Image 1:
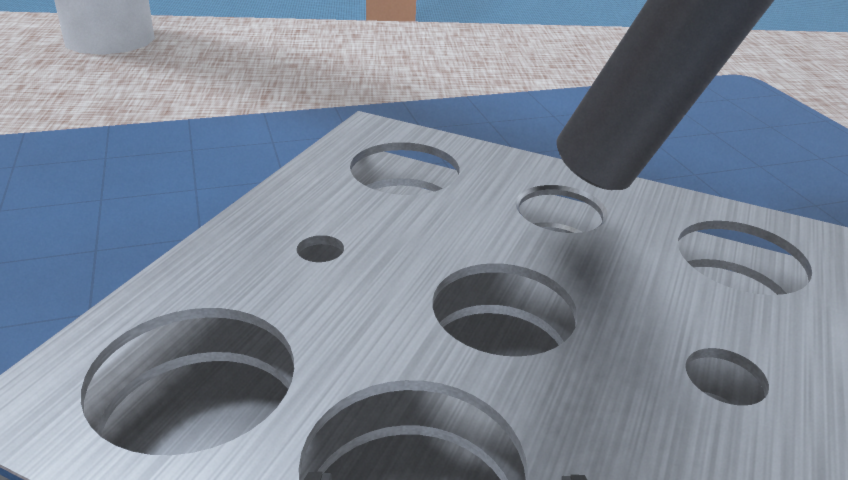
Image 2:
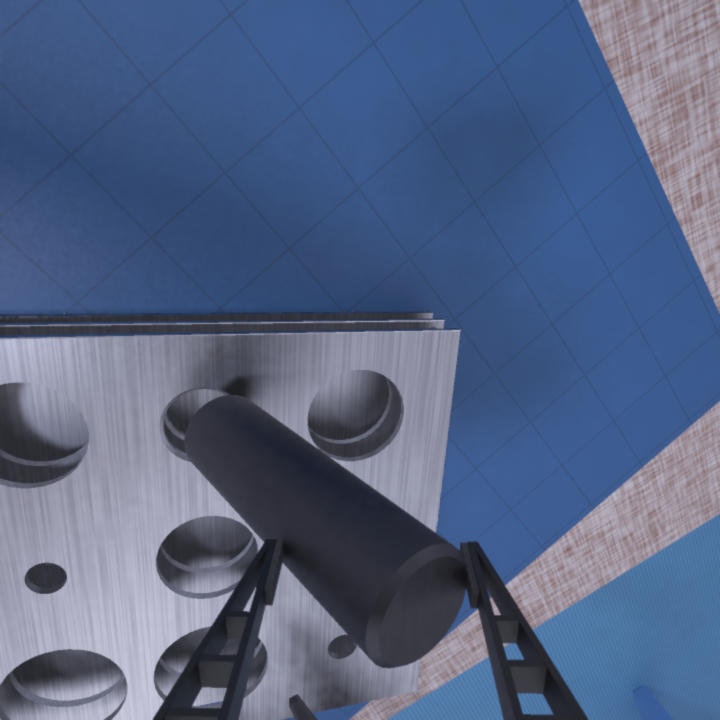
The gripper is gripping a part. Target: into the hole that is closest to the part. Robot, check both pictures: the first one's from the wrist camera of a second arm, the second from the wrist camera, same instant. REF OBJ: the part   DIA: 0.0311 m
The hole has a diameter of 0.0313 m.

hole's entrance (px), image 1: (561, 207)
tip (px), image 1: (591, 164)
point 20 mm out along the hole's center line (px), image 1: (569, 159)
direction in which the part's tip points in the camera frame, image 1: [-0.39, 0.68, 0.62]
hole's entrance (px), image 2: (203, 426)
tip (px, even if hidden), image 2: (223, 432)
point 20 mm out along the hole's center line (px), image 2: (204, 449)
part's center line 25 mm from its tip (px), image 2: (253, 459)
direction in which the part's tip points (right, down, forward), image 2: [-0.60, -0.27, 0.75]
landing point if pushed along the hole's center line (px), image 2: (221, 413)
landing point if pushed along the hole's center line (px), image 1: (583, 205)

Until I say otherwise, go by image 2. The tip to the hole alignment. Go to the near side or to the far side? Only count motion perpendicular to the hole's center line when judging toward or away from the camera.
far side

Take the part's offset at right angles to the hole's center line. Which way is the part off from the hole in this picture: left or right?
right

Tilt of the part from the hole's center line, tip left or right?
left

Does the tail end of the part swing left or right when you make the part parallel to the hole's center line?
left
